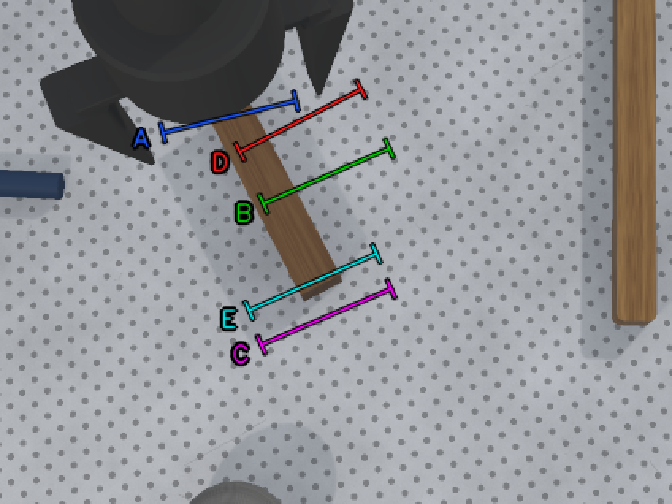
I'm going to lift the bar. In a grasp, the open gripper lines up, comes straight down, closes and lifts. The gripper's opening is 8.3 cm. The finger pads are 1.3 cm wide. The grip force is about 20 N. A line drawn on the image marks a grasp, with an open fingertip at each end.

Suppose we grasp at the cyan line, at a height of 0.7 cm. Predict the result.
It's held firmly, and lifts cleanly.
